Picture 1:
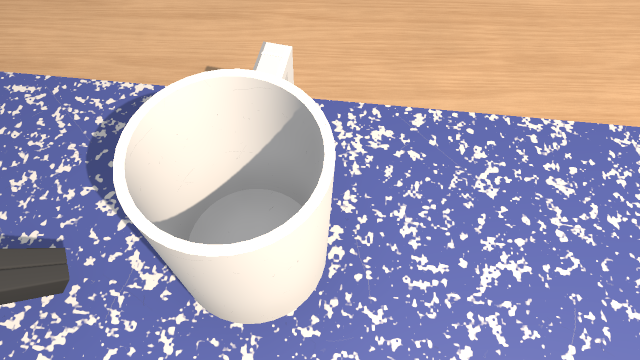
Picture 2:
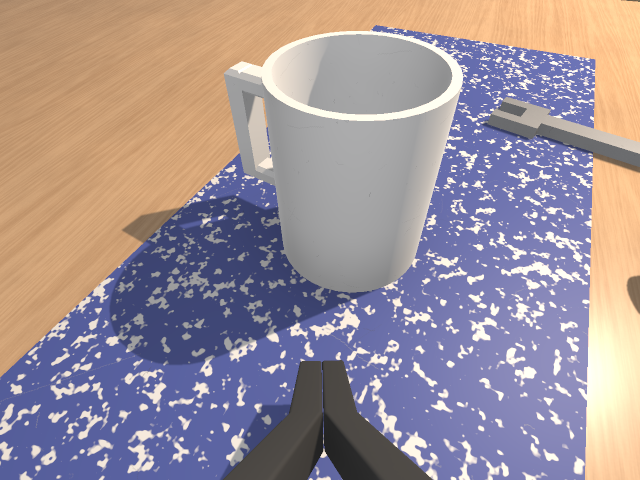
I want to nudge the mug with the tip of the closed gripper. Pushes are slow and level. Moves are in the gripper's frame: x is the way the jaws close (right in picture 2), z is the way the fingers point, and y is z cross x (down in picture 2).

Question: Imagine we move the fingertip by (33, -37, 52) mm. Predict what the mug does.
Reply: It slides, and turns counterclockwise by about 20° (seen from above).

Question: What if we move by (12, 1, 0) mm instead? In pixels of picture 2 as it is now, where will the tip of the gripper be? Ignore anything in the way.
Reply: (355, 381)

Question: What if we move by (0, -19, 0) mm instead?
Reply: (320, 329)
